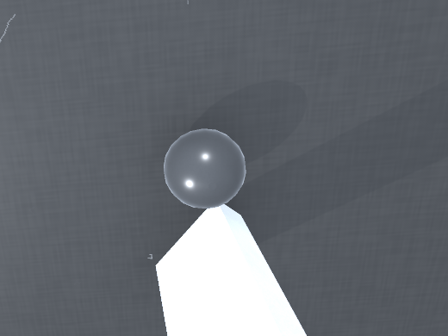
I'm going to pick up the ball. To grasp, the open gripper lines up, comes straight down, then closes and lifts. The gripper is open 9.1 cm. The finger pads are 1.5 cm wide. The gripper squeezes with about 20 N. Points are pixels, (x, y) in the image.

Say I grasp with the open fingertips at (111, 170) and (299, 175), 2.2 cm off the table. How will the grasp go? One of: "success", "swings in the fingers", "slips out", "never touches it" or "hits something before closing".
success
